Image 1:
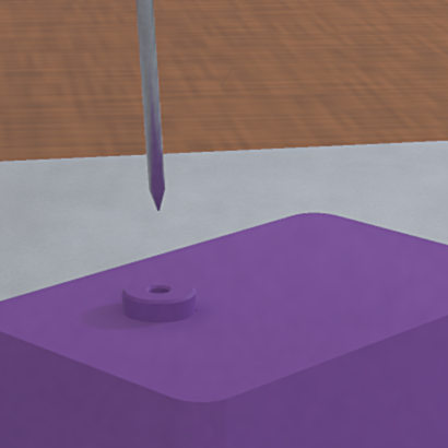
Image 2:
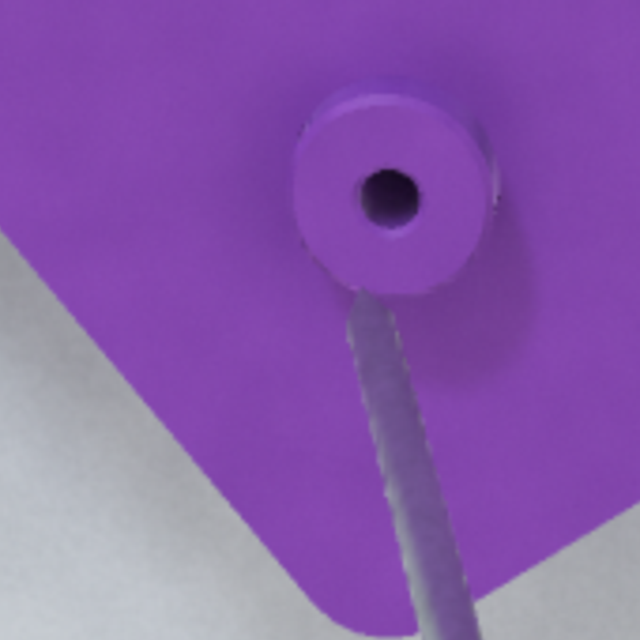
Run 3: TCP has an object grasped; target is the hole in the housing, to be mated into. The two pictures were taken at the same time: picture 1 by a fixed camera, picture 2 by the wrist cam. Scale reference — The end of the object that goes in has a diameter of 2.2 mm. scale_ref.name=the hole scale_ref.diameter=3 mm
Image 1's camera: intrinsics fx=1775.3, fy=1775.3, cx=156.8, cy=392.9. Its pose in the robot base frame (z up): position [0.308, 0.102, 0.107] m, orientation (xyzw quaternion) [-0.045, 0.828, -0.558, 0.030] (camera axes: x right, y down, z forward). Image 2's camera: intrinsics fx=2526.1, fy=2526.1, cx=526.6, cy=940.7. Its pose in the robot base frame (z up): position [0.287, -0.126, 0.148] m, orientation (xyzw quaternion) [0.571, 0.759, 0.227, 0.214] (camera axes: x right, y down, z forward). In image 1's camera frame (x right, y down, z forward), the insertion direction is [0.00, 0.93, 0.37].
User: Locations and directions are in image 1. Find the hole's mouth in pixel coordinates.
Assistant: (158, 289)

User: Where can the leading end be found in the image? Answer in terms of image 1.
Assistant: (158, 210)

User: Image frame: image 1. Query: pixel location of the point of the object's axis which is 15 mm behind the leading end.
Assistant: (151, 110)

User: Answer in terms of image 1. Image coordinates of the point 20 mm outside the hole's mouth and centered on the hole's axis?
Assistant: (159, 147)

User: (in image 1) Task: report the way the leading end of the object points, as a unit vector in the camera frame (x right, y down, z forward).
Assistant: [0.06, 0.81, 0.59]

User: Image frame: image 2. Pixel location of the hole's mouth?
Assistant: (389, 201)

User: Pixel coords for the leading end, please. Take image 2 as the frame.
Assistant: (361, 291)

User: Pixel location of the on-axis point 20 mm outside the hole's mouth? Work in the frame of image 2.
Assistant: (337, 368)

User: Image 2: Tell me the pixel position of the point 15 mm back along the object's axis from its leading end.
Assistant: (406, 463)

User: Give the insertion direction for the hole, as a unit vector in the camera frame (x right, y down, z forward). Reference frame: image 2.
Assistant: [0.07, -0.59, 0.81]

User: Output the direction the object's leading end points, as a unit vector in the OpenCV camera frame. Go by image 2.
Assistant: [-0.17, -0.66, 0.73]

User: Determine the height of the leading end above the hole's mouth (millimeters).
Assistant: 11.3

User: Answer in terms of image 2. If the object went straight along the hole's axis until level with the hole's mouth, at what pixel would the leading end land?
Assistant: (389, 202)

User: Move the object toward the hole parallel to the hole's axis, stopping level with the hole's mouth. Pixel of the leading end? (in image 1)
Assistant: (158, 289)

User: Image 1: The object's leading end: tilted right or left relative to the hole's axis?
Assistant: right

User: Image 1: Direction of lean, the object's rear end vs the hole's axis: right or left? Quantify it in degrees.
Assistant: 3° left

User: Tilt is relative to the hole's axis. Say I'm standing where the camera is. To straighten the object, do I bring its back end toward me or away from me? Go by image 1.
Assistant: Away

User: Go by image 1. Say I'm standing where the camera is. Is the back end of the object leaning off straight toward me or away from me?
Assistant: Toward
